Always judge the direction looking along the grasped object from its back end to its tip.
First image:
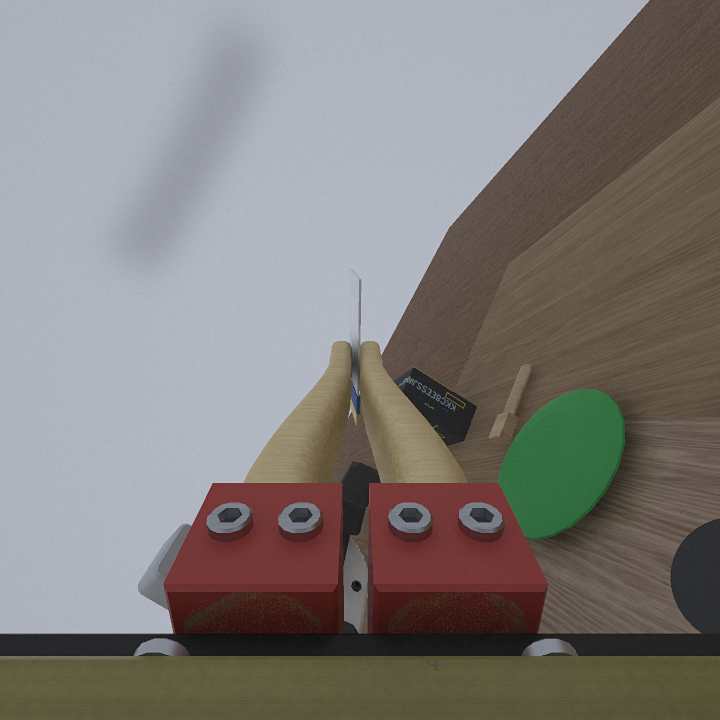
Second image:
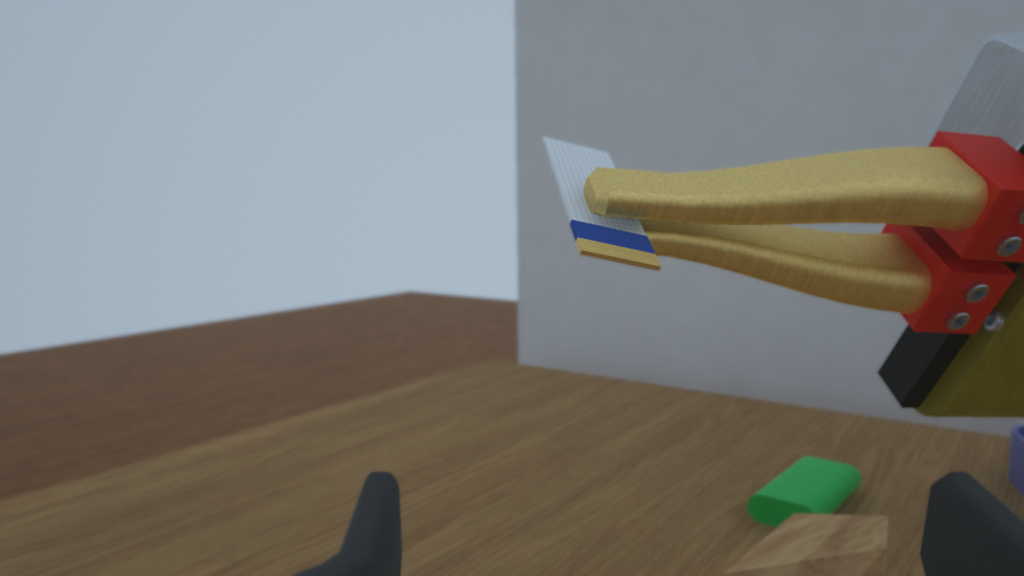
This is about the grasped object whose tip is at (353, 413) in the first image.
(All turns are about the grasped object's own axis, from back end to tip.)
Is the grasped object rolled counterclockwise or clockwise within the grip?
counterclockwise
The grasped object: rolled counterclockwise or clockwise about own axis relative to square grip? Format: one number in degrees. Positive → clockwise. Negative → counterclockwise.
-9
